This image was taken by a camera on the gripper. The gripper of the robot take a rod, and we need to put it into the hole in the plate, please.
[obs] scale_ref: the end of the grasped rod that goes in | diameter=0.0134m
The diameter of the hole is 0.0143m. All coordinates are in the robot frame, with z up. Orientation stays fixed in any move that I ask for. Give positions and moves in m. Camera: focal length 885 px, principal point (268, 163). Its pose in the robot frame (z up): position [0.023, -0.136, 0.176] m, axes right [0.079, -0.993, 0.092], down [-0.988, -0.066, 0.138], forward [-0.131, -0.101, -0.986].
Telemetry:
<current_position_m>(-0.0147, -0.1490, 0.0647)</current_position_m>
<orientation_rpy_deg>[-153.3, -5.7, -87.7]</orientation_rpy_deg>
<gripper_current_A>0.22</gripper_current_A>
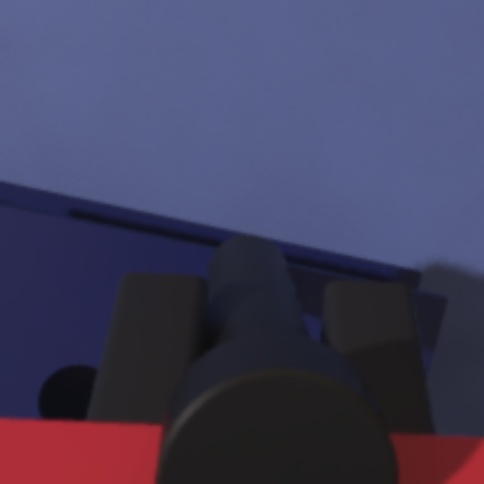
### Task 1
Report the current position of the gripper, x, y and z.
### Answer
(-0.0147, -0.1490, 0.0647)
